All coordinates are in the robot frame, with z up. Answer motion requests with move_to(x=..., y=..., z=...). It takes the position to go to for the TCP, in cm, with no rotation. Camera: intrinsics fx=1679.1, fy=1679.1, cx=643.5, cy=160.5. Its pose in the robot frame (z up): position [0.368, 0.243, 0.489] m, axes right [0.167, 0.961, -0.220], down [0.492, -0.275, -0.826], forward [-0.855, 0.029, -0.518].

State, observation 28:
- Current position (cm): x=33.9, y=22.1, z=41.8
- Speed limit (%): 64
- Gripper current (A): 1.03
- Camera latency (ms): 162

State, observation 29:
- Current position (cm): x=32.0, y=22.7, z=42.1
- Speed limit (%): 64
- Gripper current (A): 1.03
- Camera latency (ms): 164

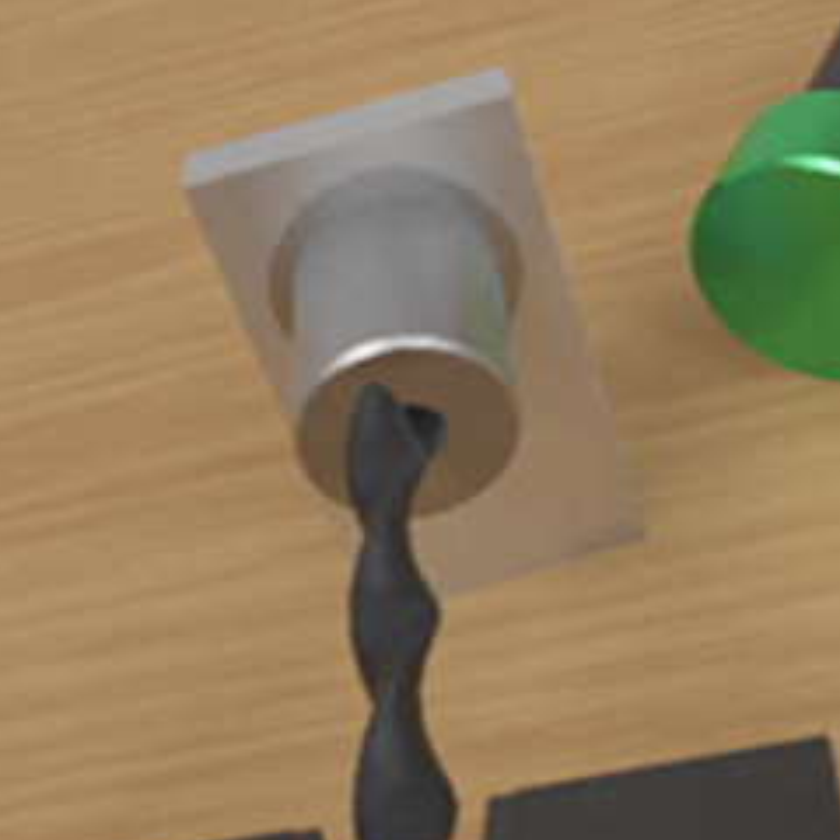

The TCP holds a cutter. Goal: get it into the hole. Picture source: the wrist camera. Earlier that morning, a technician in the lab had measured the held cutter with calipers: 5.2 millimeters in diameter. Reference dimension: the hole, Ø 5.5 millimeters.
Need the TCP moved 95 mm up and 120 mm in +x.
move_to(x=44.0, y=22.7, z=51.6)
